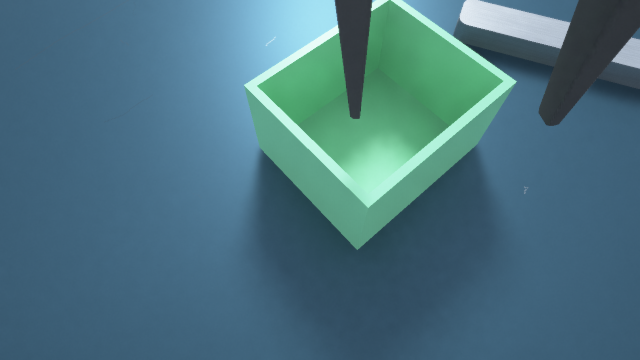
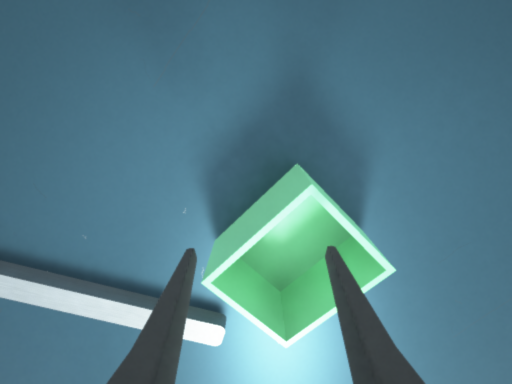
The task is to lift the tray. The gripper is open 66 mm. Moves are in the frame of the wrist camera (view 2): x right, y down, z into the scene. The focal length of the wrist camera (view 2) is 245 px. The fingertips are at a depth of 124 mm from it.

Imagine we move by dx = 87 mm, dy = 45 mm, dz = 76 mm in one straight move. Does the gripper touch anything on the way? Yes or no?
Yes
